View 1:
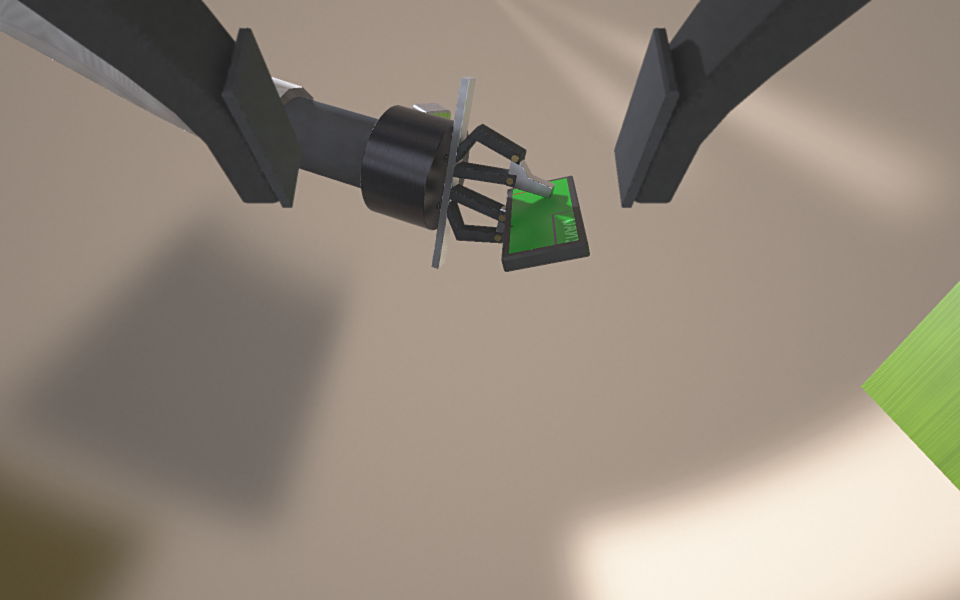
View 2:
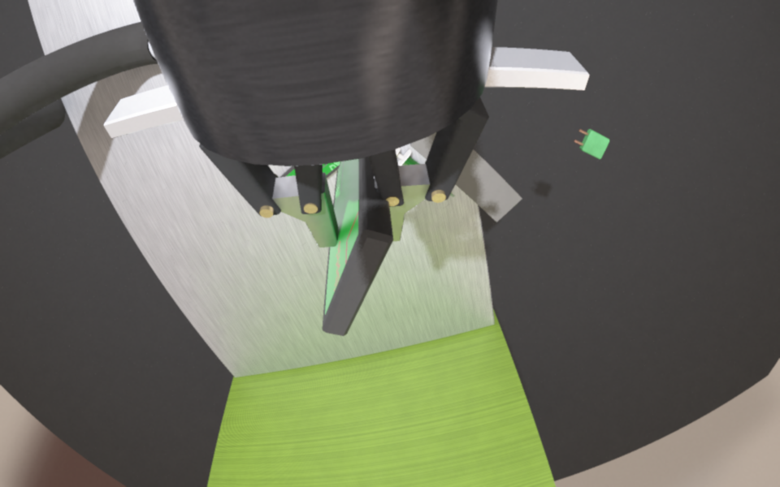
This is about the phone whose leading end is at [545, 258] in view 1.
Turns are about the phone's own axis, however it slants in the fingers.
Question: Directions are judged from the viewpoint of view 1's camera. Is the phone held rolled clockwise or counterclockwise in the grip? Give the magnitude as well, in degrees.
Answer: 24° counterclockwise
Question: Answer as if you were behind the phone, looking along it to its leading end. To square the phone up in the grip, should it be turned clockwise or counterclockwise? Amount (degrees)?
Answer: 24° counterclockwise
